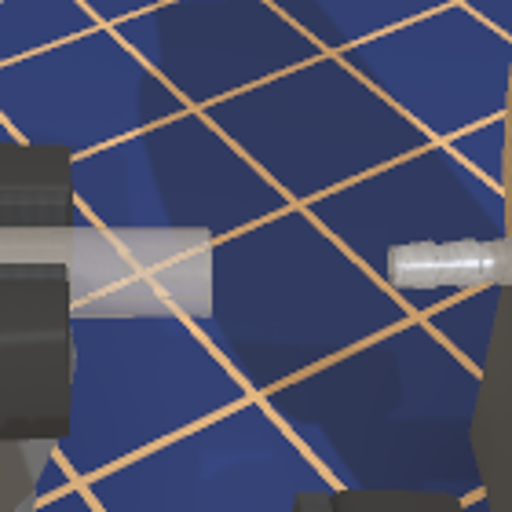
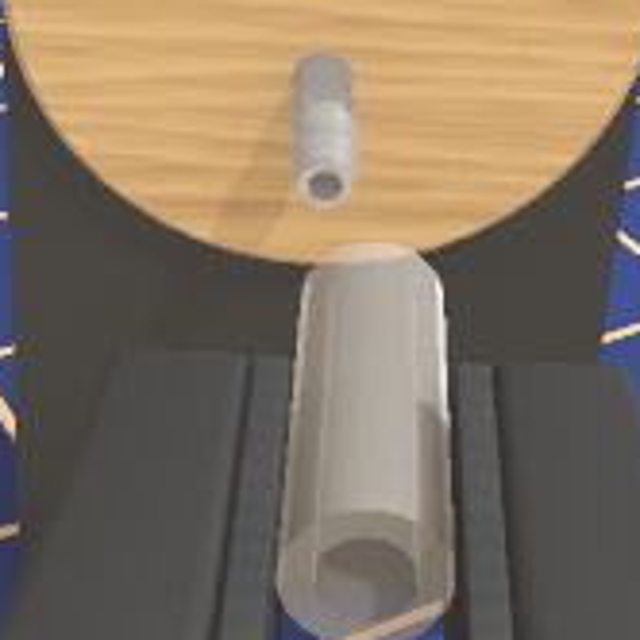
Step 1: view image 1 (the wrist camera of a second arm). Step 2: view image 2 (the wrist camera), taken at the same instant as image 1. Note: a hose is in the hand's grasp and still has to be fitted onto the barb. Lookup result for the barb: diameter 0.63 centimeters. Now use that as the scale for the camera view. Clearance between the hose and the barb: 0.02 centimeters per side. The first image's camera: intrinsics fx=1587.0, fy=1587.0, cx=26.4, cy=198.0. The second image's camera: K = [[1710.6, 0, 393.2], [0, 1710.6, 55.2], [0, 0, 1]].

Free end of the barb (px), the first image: (391, 266)
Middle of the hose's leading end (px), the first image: (209, 272)
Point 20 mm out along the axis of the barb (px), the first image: (234, 273)
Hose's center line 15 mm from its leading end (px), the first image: (88, 273)
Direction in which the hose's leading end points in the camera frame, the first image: [1.00, -0.01, -0.06]
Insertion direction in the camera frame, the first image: [1.00, -0.04, -0.02]
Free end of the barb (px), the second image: (325, 185)
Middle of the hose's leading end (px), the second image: (372, 299)
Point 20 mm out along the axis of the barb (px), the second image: (328, 310)
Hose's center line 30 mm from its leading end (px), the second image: (365, 569)
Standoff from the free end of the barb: 24 mm
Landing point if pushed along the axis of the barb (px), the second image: (362, 153)
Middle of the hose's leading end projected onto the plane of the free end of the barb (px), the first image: (399, 264)

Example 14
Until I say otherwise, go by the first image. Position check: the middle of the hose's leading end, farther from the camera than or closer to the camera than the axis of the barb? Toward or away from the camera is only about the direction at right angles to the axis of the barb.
Closer

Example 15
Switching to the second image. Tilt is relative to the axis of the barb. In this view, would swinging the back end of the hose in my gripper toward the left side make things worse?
Yes

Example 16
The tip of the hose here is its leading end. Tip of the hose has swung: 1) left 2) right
2
